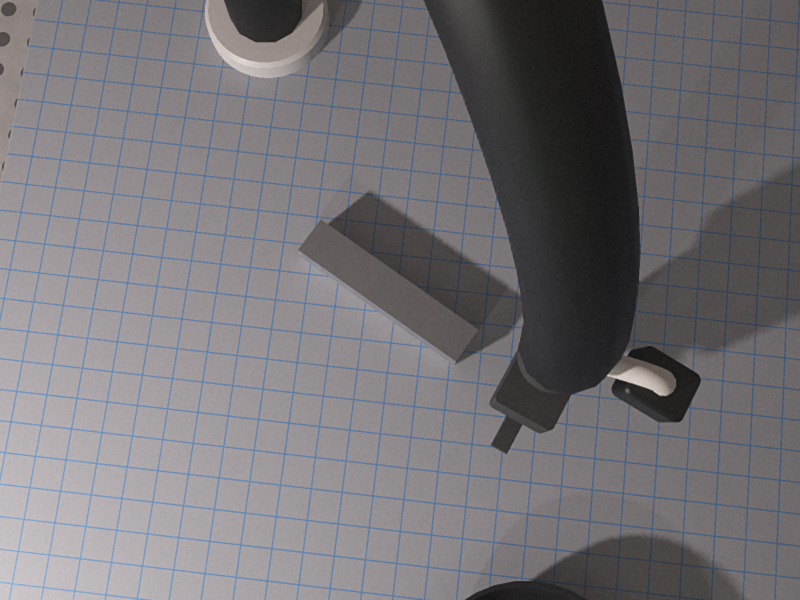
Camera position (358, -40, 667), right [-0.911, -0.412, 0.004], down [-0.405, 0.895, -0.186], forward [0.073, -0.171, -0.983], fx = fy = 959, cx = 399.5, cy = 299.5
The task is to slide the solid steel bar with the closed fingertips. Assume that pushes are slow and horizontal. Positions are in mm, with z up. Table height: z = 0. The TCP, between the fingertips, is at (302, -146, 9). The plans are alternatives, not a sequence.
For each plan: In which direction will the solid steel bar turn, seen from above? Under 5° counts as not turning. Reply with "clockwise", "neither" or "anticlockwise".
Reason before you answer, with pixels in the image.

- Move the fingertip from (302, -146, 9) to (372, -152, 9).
Center of mass: (387, 292)
Path: (533, 372) to (444, 323)
The line of the push goes through the center of mass.
That leaves almost no lever to turn it.
Answer: neither

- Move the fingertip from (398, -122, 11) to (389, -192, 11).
Center of mass: (387, 292)
Path: (392, 347) to (445, 263)
Looking along the push, its line passes 23 mm right of the center of mass.
Pushing on the right turns it counterclockwise.
Answer: anticlockwise

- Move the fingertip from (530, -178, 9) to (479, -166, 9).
Center of mass: (387, 292)
Path: (255, 200) to (313, 243)
Looking along the push, its line passes 4 mm right of the center of mass.
That leaves almost no lever to turn it.
Answer: neither
